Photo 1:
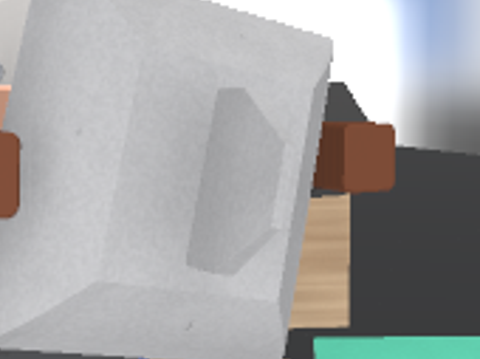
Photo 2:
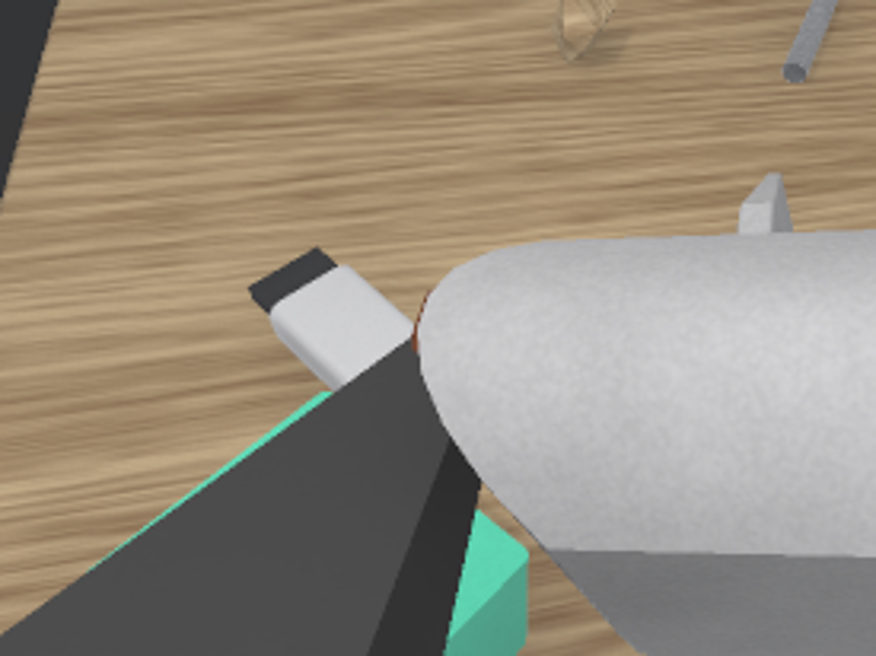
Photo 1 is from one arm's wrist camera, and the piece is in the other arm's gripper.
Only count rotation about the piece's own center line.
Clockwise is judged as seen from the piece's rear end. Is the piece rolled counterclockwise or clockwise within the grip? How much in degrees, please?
counterclockwise, 12 degrees
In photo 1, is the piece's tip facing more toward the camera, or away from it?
toward
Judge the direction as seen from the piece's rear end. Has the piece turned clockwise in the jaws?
no
